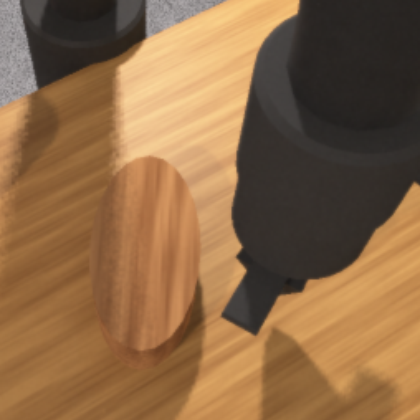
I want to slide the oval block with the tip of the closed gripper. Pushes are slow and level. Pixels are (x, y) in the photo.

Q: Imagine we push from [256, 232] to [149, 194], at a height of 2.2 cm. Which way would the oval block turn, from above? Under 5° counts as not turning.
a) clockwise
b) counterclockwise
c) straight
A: b
